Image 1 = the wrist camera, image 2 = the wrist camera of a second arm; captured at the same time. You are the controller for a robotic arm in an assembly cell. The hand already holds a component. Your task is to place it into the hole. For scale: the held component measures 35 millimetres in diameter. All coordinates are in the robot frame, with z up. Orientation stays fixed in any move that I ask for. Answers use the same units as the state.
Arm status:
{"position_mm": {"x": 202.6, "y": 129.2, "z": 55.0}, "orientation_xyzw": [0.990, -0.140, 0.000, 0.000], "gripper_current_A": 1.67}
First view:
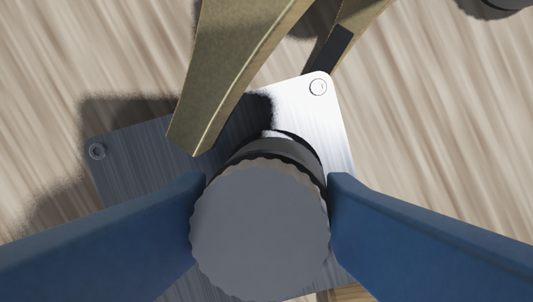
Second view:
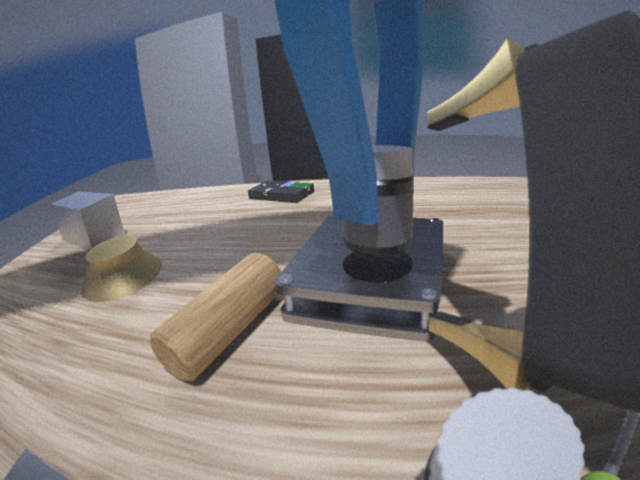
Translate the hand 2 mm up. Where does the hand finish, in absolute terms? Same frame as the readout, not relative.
{"x": 202.6, "y": 129.2, "z": 57.0}
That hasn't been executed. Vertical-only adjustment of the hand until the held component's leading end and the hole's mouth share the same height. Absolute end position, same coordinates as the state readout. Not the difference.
{"x": 202.6, "y": 129.2, "z": 44.0}
